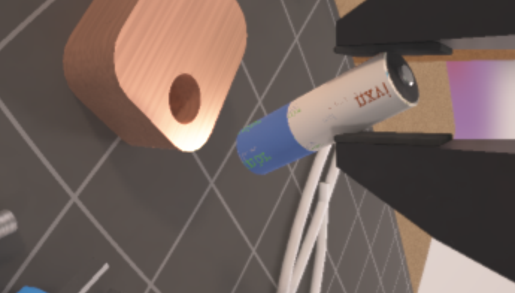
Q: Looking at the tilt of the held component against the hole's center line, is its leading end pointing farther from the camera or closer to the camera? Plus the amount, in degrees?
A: Farther, 13.2 degrees

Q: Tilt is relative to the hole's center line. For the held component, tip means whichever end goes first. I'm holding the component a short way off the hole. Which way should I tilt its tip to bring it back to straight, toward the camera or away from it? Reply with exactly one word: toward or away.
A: toward

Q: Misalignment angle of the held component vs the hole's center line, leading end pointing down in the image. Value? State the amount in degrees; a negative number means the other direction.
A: 22.6

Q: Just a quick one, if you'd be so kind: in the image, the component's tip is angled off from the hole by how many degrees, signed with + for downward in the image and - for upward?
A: +22.6°

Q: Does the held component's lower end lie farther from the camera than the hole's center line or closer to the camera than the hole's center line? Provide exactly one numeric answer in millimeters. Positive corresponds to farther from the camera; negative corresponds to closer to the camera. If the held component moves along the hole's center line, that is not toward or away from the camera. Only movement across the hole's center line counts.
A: 8.6
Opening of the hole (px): [185, 98]
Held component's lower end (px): [254, 150]
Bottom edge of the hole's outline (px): [184, 124]
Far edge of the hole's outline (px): [201, 100]
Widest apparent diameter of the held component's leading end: 50 px
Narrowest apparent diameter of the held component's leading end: 34 px
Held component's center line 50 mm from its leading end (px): [403, 76]
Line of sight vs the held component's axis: 48.1 degrees
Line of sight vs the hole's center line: 50.5 degrees
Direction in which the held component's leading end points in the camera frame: [-0.64, 0.40, 0.66]
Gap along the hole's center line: 18.9 mm
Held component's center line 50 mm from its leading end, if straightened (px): [431, 160]
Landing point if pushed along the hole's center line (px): [201, 146]
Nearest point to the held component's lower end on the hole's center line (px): [239, 99]
